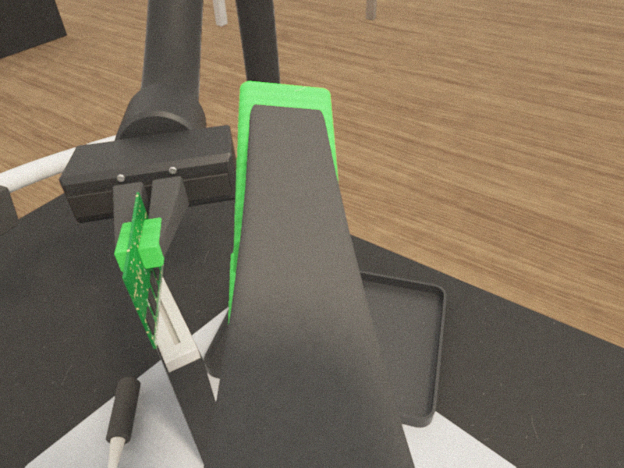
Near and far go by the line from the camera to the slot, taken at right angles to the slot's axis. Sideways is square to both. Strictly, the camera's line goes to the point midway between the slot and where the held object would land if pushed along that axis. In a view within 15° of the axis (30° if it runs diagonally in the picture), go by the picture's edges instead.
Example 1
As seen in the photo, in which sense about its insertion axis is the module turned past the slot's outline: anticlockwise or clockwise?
clockwise
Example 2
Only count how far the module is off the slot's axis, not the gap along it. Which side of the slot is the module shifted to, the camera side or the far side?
The camera side, 3 mm.
